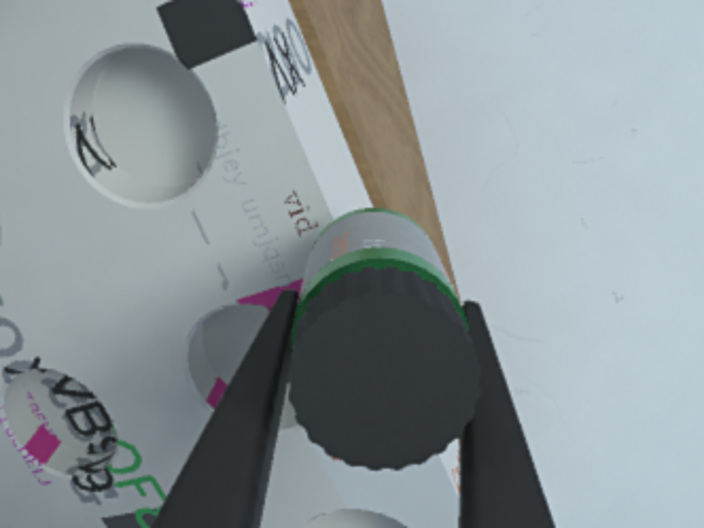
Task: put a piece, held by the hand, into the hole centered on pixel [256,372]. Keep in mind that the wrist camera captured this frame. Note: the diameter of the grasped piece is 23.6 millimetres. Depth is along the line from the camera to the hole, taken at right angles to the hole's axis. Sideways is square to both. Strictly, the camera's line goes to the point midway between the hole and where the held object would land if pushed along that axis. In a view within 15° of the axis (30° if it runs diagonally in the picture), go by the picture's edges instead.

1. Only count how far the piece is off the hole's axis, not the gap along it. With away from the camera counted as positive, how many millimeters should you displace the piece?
32.9 mm
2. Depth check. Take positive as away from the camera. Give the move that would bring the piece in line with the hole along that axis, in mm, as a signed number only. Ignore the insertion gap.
+32.9
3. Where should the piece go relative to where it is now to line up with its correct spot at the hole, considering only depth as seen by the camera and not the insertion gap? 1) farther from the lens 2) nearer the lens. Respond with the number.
1
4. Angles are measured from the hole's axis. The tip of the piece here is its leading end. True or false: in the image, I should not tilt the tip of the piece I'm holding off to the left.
True
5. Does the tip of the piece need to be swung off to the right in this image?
Yes.
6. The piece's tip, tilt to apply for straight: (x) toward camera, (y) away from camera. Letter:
x
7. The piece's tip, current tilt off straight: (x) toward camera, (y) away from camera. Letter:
y
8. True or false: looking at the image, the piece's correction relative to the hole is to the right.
False
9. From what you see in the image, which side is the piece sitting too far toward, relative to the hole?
The right
